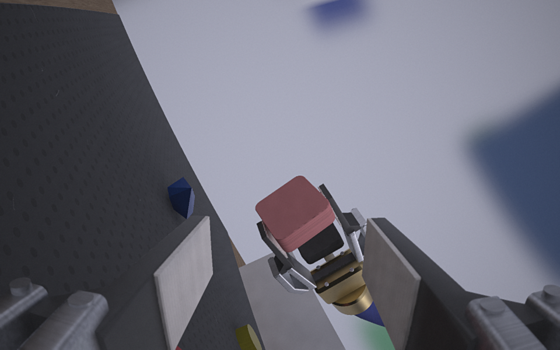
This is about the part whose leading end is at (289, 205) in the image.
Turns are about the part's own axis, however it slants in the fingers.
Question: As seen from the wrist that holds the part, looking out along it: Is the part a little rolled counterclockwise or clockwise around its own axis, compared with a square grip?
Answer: clockwise

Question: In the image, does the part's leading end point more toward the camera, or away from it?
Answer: toward

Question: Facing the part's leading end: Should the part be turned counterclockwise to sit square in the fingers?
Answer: no
